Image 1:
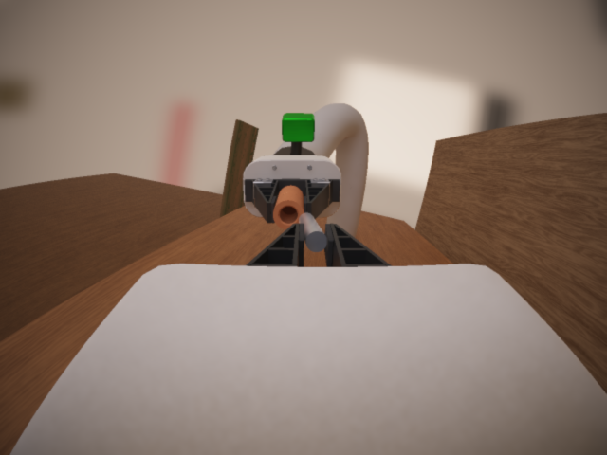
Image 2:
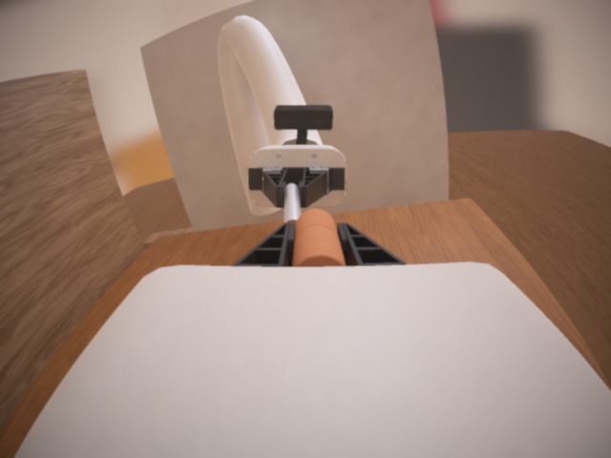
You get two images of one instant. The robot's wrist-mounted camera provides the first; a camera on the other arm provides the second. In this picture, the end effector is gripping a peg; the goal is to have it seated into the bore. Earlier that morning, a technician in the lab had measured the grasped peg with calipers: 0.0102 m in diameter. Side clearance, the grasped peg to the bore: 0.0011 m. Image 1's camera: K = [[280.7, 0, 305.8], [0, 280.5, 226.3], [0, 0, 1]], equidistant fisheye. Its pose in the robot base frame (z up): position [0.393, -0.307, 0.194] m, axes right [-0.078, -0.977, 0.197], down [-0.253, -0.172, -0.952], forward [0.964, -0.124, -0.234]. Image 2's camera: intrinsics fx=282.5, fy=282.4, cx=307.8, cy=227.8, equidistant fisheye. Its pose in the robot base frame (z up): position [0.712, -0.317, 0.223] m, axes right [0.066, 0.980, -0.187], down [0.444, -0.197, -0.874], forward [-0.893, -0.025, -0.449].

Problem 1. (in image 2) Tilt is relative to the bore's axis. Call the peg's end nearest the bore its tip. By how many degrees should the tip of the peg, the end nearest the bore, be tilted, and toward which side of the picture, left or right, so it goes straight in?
4° to the left
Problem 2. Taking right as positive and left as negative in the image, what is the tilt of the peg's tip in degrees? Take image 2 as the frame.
4°
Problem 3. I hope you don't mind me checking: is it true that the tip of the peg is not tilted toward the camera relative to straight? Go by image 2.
Yes
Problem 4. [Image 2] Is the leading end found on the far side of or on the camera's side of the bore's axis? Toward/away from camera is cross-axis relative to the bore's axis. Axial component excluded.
far side
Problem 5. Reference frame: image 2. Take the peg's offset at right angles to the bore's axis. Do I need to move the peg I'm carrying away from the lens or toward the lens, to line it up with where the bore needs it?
I need to move it toward the lens.
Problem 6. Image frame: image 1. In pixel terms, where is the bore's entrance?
[288, 215]
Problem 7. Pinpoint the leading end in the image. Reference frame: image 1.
[306, 220]
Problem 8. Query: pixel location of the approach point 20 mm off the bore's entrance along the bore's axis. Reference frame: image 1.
[287, 224]
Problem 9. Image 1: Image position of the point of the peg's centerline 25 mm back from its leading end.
[310, 228]
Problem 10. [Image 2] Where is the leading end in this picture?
[293, 227]
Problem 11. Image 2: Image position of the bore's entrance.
[315, 227]
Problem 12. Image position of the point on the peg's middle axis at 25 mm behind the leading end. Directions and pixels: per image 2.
[292, 208]
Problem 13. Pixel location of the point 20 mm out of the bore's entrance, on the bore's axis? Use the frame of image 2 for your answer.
[314, 215]
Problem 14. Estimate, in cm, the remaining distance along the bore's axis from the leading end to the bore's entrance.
0.53 cm
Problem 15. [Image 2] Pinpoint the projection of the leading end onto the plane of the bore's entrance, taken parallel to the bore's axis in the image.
[292, 231]
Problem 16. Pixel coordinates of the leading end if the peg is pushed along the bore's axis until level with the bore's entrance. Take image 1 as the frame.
[306, 218]
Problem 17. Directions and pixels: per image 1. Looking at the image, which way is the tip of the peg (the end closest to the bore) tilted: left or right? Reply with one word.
left
